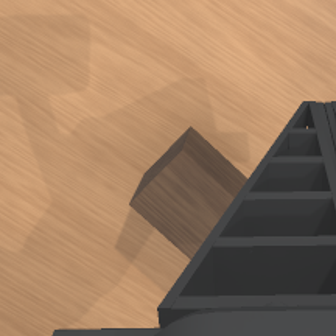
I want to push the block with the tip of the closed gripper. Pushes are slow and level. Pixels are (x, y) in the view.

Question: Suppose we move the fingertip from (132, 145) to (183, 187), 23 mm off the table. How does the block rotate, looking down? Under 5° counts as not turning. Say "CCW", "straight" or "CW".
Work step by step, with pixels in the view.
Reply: In the view, it goes mostly right.
The center of mass is at (204, 201).
The push's line passes through the center of mass.
Pushing right, through the center of mass, slides it with almost no turn.
Answer: straight
